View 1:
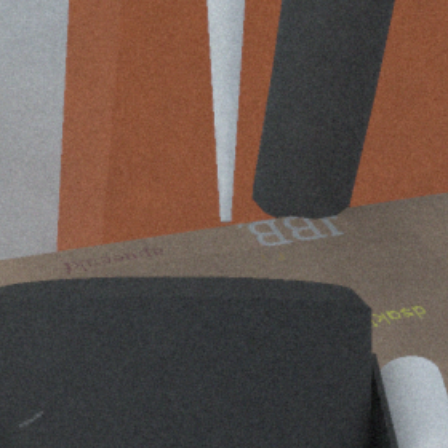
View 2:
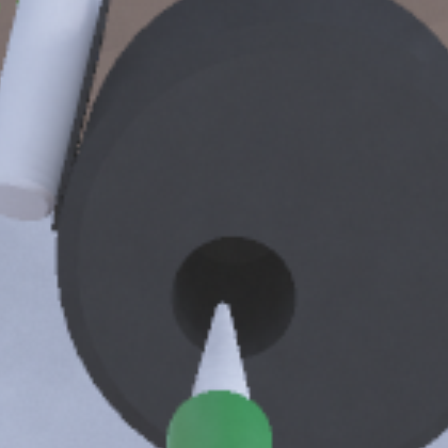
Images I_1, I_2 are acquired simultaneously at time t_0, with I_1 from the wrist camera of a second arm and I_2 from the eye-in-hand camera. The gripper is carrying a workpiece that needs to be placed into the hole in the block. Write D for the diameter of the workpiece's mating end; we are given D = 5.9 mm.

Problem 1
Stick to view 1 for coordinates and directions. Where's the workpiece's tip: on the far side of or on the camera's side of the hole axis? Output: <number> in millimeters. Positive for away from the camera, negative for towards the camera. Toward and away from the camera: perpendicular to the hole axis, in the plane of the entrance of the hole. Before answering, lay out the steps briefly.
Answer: View 1: tip at (225, 221), hole at (214, 294)
View 2: tip at (222, 309), hole at (233, 298)
Let g be the gap along the axis, d the offset away from view 1's camera, and s the offset to the right in view 1
s ≈ 1.3 mm
In view 1 it looks 8.6 mm out along the axis: 1.0 g - 0.07 d = 8.6
In view 2 it looks 1.0 mm out along the axis: 0.25 g + 0.93 d - 0.26 s = 1.0
Solving: g = 8.5 mm, d = -0.9 mm
Answer: -0.9
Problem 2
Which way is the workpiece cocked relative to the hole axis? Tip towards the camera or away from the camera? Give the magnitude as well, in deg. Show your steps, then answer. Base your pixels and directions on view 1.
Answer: Tip at (225, 221)
20 mm back along its center line: (225, 50)
If it were straight, that would be at (226, 50)
The difference has a component of 0.2 px away from the camera
At about 2.37 px/mm, that's 0.2 / 2.37 = 0.1 mm
Its back end leans asin(0.1 / 20) = 0° that way
Answer: 0 degrees
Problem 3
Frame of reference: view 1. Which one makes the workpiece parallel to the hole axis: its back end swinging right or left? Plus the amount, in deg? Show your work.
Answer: Tip at (225, 221)
20 mm back along its center line: (225, 50)
If it were straight, that would be at (226, 50)
The difference has a component of 0.3 px left
At about 8.56 px/mm, that's 0.3 / 8.56 = 0.0 mm
Its back end leans asin(0.0 / 20) = 0° that way
Answer: 0 degrees
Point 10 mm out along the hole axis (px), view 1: (215, 210)
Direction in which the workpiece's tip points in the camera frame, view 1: [0.00, 1.00, 0.03]
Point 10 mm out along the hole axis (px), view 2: (233, 325)
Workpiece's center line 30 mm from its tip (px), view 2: (220, 406)
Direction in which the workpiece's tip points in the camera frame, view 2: [-0.01, -0.42, 0.91]
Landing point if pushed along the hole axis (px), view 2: (223, 286)
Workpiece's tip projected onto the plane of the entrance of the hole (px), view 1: (225, 294)
